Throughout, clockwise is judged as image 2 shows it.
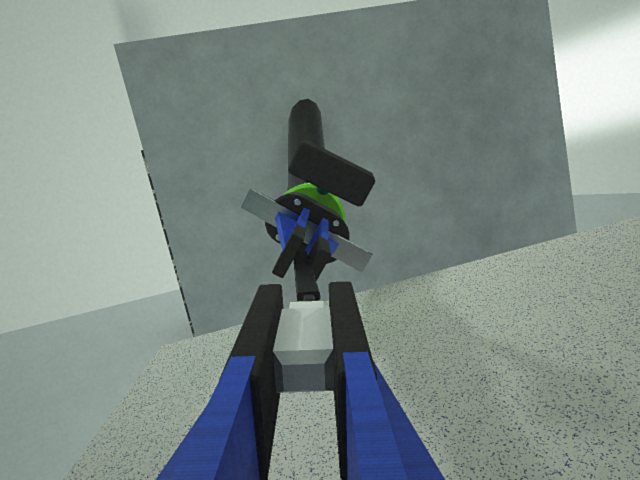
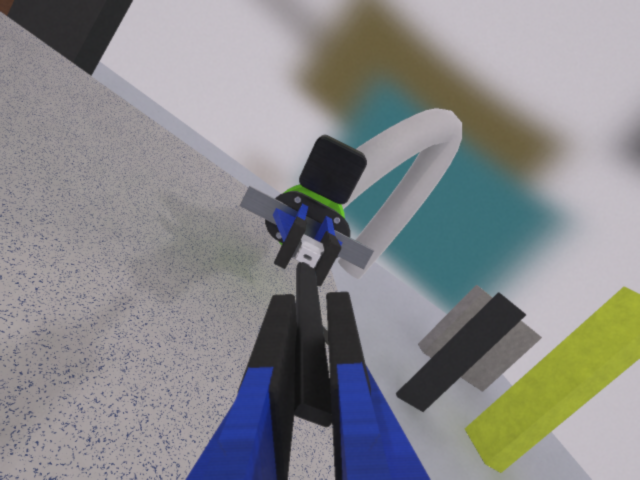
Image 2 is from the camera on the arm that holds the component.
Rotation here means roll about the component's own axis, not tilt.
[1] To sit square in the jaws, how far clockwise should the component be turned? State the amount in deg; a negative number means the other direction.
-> -31
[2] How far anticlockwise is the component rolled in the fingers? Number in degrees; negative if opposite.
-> -31
